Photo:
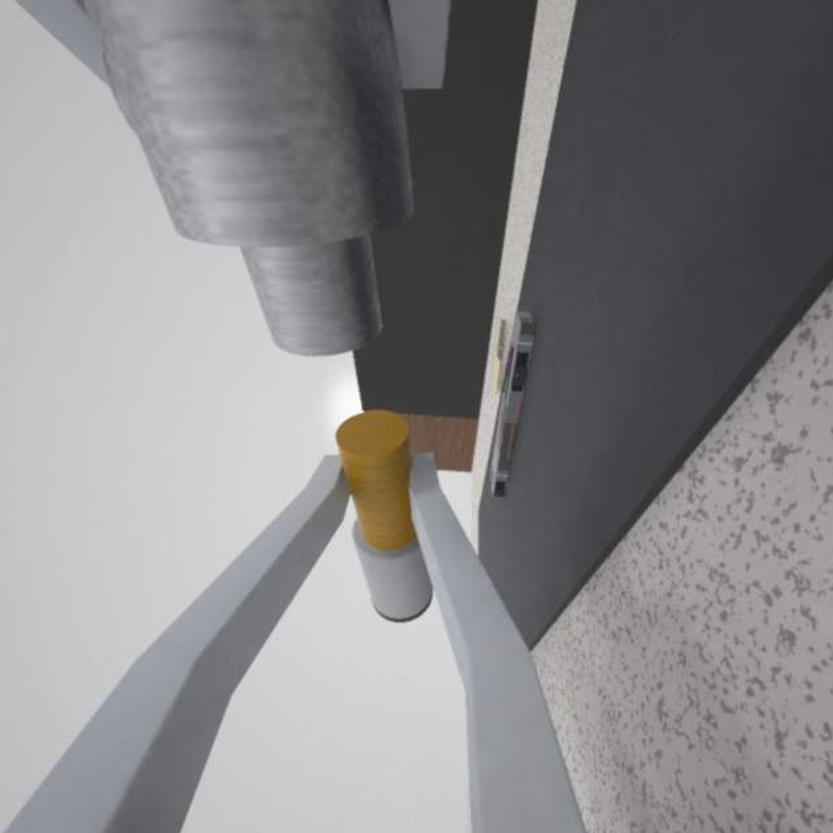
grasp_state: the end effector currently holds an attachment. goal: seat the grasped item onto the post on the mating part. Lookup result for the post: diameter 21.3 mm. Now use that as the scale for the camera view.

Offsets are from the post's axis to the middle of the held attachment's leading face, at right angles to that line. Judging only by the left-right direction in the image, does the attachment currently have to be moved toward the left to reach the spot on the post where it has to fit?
No

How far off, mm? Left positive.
5.7 mm

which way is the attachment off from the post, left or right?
left

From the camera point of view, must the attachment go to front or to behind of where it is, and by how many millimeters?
To front, 3.4 mm

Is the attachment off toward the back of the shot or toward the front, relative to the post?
Toward the back
